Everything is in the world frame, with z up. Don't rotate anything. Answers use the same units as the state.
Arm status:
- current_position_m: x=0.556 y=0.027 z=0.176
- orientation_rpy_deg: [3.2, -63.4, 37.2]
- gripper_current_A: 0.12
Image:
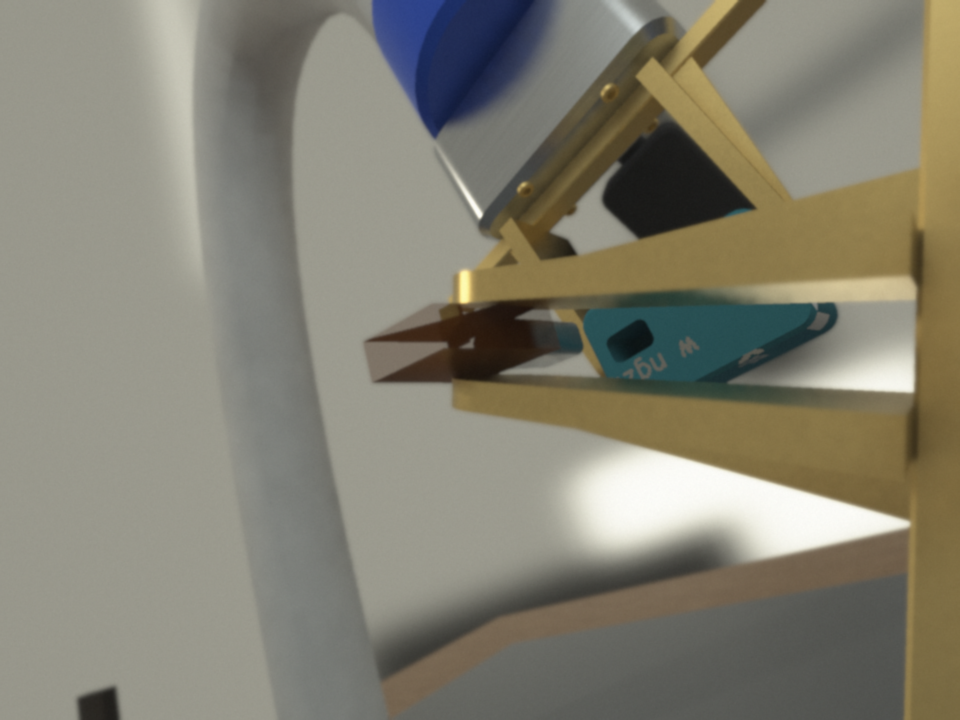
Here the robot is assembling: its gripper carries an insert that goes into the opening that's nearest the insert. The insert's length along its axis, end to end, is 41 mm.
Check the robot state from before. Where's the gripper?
x=0.556 y=0.027 z=0.176
